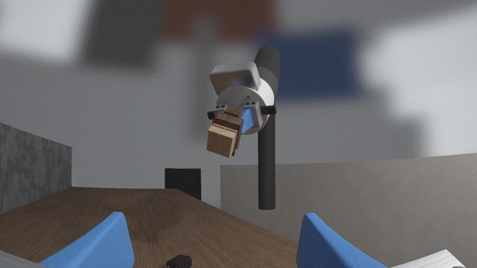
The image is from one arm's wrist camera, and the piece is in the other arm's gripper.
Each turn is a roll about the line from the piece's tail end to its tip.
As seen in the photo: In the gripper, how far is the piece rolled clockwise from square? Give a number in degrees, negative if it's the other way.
+24
